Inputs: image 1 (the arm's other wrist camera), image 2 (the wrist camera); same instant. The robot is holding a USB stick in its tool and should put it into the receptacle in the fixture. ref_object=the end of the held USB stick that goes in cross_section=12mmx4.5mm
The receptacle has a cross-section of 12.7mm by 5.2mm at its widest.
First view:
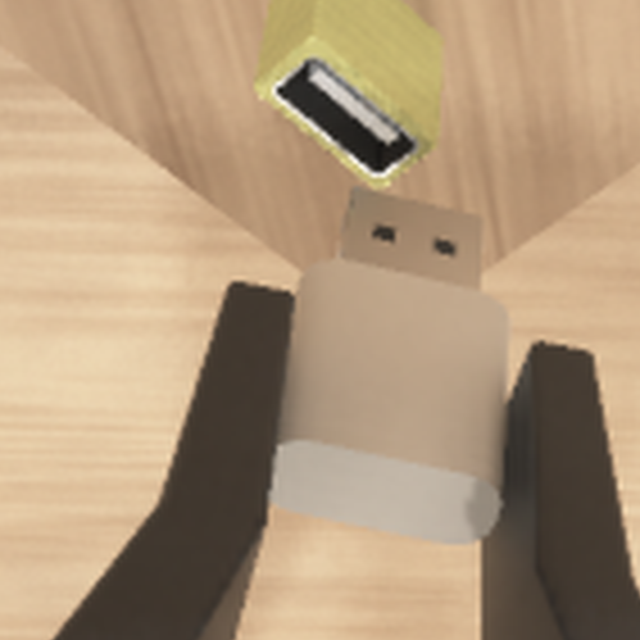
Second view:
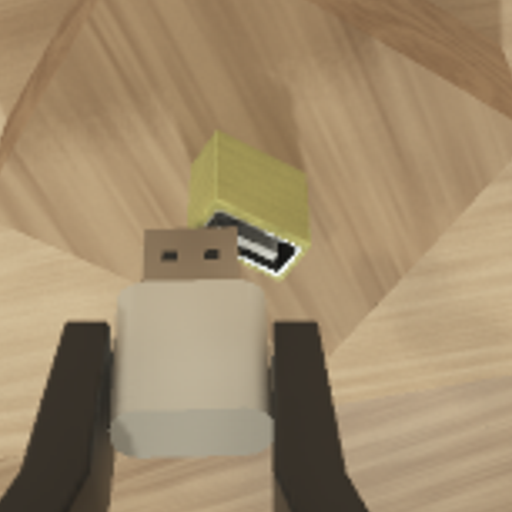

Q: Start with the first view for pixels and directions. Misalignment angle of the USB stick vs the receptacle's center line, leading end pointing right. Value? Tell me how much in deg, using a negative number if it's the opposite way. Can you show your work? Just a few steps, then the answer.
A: Leading end at [413, 219]
30 mm back along its center line: [384, 465]
If it were straight, that would be at [397, 472]
The difference has a component of 13.6 px left
At about 13.34 px/mm, that's 13.6 / 13.34 = 1.0 mm
Its rear end leans asin(1.0 / 30) = 2° that way, so its leading end points right
So: +2
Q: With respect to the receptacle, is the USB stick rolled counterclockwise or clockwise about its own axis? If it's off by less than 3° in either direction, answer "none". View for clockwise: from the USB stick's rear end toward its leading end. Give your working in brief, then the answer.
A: Across its leading end, its midline runs from [347, 203] to [478, 234]
Matched to the receptacle, that would run from [364, 177] to [459, 258]
So it's rolled about 32° counterclockwise
So: Counterclockwise
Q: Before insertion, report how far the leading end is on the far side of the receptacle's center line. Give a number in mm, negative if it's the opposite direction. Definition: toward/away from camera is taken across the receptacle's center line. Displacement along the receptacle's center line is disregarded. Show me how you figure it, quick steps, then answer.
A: The first view: leading end at [413, 219], receptacle at [347, 118]
The second view: leading end at [191, 240], receptacle at [248, 242]
Let g be the gap along the axis, d the offset away from the first view's camera, and s the offset to the right in the first view
s ≈ 6.6 mm
In the first view it looks 8.0 mm out along the axis: 0.59 g + 0.81 d - 0.03 s = 8.0
In the second view it looks -0.3 mm out along the axis: 0.63 g - 0.77 d + 0.12 s = -0.3
Solving: g = 5.6 mm, d = 6.0 mm
So: +6.0
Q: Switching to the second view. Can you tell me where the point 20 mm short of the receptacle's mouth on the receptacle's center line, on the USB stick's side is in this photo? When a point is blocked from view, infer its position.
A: [249, 344]
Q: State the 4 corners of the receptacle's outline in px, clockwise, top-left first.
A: [218, 210], [298, 248], [278, 273], [198, 236]
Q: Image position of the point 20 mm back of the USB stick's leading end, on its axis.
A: [191, 349]
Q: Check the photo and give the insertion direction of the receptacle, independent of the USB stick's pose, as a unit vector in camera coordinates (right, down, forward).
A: [-0.01, -0.70, 0.72]
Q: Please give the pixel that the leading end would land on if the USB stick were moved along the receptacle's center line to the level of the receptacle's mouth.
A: [192, 214]
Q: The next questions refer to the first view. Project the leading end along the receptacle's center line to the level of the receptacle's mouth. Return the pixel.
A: [415, 179]
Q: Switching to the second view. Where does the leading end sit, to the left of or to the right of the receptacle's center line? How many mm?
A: 7.6 mm left
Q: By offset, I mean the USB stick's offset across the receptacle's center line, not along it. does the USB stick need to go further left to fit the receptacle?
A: no
